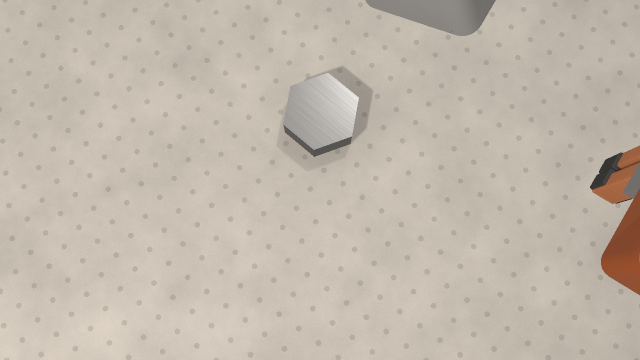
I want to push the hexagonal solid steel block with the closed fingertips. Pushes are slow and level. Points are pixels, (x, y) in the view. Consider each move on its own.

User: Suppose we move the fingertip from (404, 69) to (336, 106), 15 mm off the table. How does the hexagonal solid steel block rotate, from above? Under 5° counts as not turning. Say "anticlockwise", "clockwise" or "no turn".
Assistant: no turn

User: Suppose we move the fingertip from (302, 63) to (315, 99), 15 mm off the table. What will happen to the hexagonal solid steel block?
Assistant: It slides along with almost no turn.
